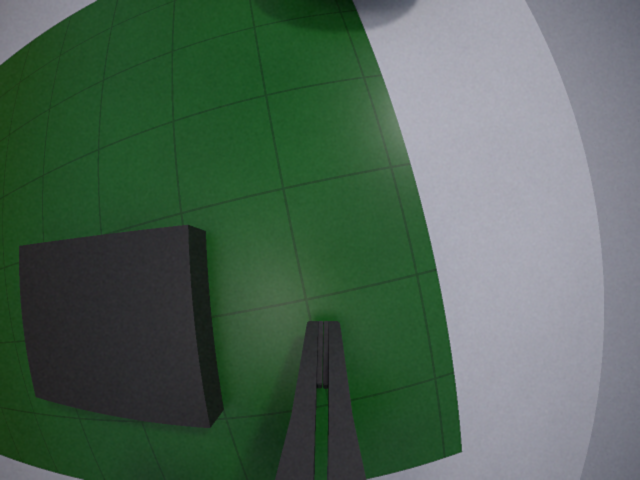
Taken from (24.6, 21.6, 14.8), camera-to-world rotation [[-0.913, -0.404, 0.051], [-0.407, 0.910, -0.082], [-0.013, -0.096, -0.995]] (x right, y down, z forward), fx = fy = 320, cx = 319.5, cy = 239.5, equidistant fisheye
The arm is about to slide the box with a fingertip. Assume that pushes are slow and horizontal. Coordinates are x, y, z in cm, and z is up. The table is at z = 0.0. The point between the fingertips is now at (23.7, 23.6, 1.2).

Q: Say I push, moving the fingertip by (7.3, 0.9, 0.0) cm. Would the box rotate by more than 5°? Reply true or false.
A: true
